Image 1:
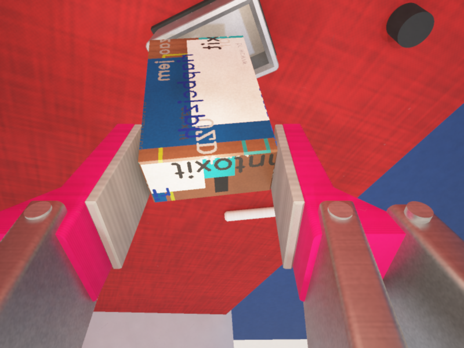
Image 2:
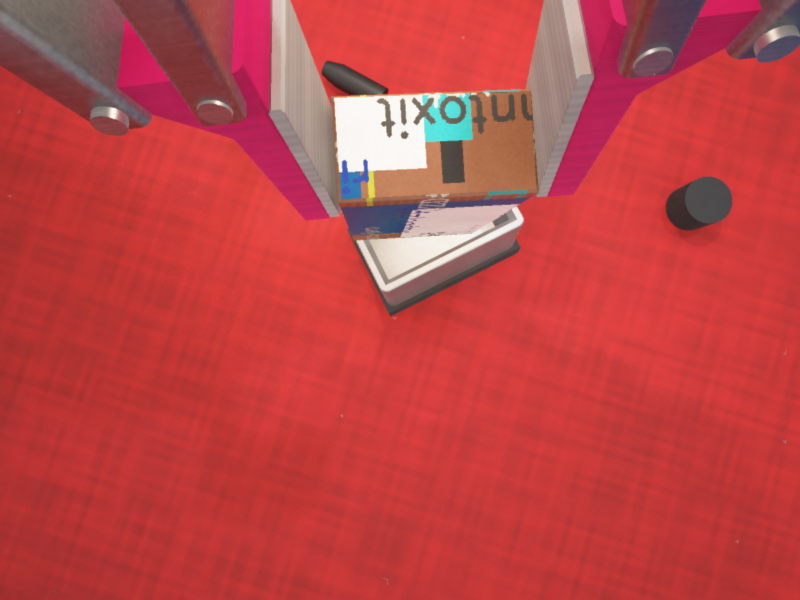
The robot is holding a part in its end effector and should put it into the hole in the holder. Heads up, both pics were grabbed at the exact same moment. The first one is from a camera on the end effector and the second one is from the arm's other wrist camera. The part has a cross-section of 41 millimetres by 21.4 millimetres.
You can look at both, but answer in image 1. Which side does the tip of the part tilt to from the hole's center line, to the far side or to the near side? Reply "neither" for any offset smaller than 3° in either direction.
near side

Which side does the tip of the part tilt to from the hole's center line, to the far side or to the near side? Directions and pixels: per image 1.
near side

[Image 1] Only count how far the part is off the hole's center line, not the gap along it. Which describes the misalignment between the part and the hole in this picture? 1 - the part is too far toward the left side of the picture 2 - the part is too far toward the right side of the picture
1

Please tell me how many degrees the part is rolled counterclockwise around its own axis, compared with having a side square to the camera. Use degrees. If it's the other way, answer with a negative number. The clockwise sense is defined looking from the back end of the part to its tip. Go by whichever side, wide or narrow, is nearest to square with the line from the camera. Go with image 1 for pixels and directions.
-1

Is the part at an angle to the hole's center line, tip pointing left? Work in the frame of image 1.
yes

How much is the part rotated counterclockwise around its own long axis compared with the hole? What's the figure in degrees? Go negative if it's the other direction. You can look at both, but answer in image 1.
-23

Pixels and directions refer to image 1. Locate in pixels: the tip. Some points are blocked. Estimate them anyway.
(199,59)

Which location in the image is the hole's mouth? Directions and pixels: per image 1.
(214,57)

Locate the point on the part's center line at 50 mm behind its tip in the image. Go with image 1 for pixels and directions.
(207,133)

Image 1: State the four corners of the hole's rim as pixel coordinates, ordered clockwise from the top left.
(155,49), (249,4), (269,64), (185,100)

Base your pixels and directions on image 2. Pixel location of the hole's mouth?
(431,213)

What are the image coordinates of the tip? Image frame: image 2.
(411,206)

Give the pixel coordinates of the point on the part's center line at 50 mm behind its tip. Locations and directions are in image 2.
(426,170)

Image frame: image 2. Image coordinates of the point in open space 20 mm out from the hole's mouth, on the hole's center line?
(429,190)

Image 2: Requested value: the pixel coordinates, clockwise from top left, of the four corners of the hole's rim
(354,210), (472,152), (510,217), (388,278)

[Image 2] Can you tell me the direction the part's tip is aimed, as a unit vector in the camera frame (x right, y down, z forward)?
[-0.07, 0.00, 1.00]

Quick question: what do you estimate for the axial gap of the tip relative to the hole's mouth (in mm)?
6 mm

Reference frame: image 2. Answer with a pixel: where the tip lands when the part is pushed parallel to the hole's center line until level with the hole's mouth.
(412,213)

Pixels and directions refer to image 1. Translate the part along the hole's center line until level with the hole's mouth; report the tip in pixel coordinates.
(200,55)

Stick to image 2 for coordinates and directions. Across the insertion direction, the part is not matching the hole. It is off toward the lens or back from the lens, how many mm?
Back from the lens, 1 mm.
